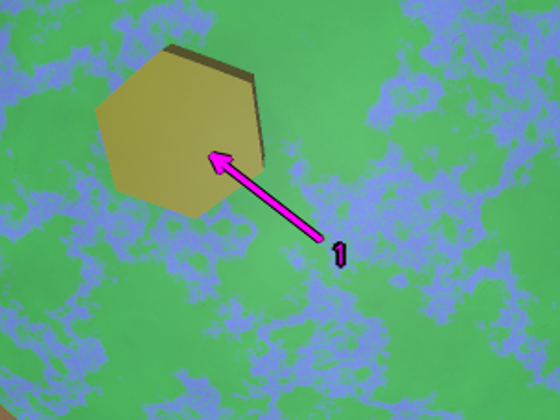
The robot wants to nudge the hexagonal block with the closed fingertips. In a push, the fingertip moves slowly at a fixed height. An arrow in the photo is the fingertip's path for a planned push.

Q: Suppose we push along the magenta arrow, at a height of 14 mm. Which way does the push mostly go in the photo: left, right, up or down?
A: left

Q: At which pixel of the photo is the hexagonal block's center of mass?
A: (182, 131)

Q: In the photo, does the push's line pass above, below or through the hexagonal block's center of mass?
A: Through it

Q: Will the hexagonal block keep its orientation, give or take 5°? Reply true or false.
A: true
